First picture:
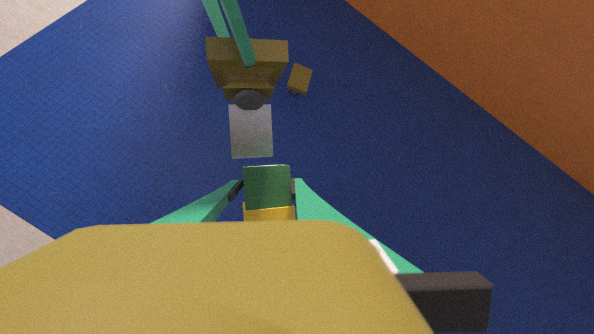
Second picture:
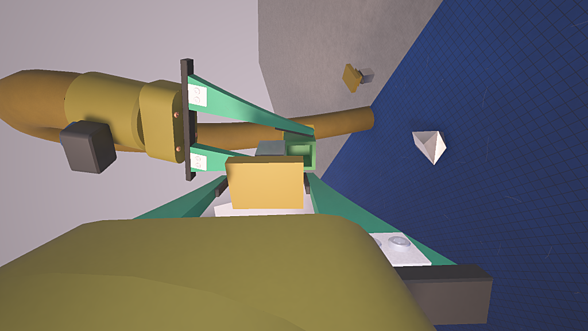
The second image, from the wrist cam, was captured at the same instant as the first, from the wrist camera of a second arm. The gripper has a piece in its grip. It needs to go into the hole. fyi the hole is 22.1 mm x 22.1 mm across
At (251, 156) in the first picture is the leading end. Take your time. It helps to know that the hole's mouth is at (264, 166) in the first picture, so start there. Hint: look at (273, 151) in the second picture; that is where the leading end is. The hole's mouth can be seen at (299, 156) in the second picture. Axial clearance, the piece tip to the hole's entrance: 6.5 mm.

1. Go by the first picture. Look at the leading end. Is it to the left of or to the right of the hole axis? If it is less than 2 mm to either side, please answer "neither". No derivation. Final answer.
Left

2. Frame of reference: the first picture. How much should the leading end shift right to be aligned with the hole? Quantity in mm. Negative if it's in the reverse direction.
8

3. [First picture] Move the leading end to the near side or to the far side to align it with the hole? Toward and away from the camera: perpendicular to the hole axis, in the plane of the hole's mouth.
Far side

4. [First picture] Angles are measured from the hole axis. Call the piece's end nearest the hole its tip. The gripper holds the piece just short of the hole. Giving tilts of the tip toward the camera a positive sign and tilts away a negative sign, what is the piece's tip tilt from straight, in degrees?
-2°

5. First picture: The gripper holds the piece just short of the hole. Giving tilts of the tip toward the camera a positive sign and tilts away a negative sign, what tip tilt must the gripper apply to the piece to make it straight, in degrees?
+2°

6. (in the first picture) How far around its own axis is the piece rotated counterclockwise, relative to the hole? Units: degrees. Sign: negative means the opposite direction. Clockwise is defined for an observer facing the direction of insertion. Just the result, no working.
0

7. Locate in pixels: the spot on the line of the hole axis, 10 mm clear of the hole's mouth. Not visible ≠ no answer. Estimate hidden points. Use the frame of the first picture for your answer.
(263, 151)

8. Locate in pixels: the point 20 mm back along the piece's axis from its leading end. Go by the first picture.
(249, 121)

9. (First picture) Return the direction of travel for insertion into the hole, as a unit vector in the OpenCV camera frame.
[0.05, 1.00, 0.04]

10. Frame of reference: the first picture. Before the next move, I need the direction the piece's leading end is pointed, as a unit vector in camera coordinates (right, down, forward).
[0.04, 1.00, 0.08]

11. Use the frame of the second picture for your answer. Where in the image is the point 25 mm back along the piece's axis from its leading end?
(270, 165)

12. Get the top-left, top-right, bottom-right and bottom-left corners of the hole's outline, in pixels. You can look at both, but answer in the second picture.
(287, 146), (312, 145), (311, 166), (288, 167)

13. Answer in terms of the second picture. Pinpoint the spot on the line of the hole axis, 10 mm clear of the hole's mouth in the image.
(300, 161)

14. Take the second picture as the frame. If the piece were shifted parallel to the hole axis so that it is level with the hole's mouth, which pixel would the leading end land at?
(273, 148)

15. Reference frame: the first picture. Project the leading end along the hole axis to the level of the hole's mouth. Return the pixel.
(252, 168)

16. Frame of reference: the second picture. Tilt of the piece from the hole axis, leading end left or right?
Right

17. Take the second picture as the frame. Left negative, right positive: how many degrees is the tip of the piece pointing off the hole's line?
2°
